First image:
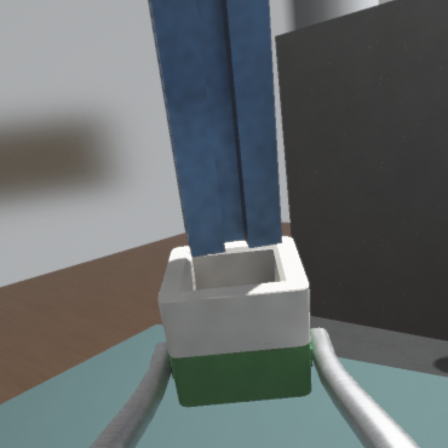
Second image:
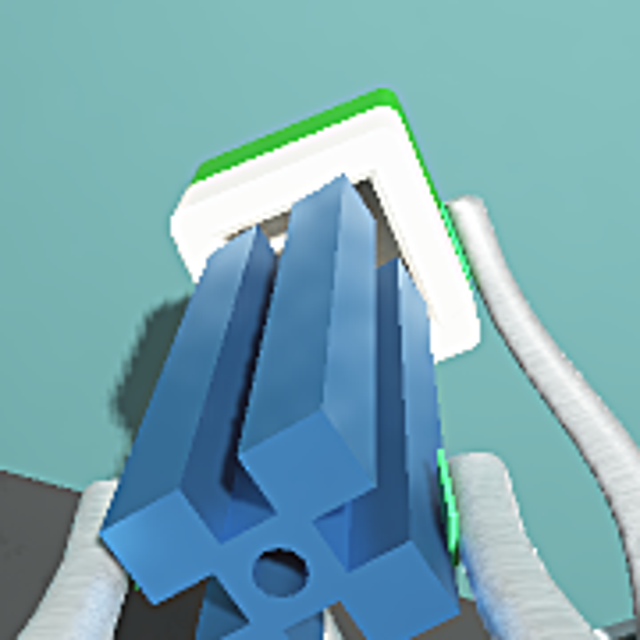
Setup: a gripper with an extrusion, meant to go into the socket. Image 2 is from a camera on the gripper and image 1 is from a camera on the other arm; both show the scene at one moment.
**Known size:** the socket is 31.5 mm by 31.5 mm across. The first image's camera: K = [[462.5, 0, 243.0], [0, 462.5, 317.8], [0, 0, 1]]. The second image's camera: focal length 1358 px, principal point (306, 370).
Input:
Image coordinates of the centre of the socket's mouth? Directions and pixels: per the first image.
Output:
(232, 265)

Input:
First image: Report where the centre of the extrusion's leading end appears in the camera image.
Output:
(230, 235)

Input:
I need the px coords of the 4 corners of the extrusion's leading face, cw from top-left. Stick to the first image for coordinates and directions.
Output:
(184, 229), (262, 217), (282, 243), (191, 257)

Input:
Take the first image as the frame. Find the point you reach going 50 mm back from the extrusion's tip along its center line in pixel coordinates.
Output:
(212, 75)

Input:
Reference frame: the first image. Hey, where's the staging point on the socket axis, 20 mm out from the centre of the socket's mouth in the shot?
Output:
(226, 209)

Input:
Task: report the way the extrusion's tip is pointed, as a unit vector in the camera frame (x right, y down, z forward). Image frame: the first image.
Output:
[0.09, 0.87, 0.49]

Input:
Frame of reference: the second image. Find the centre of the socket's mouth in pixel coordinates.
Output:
(326, 281)

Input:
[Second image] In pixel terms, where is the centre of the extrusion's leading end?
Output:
(318, 279)

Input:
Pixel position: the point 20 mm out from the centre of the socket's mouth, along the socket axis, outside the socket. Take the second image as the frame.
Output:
(322, 315)

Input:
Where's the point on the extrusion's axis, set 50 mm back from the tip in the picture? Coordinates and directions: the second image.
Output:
(305, 379)

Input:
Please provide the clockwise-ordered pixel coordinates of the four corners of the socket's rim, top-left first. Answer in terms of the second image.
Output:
(220, 240), (370, 178), (431, 322), (285, 378)

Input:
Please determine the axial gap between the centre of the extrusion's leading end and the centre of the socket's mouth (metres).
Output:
0.010 m

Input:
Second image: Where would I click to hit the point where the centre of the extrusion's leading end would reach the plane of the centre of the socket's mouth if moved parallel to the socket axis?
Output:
(320, 263)

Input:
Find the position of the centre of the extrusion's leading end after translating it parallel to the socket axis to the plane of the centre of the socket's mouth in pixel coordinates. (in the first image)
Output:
(233, 261)

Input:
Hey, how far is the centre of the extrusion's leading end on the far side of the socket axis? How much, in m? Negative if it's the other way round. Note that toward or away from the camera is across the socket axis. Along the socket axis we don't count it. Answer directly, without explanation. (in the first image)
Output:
0.004

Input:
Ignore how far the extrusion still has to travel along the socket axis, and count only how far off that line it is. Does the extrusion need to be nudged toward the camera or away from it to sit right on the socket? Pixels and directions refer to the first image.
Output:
Toward it

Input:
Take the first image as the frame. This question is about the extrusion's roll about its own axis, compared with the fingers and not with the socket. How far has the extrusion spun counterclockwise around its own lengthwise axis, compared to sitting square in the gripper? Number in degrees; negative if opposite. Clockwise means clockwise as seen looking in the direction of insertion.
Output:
28

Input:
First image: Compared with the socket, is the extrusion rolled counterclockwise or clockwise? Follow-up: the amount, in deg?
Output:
counterclockwise, 9°

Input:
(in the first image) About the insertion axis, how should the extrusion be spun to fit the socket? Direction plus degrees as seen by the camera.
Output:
CW 9°

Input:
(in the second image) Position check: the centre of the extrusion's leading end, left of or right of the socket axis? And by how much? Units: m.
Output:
left, 0.002 m
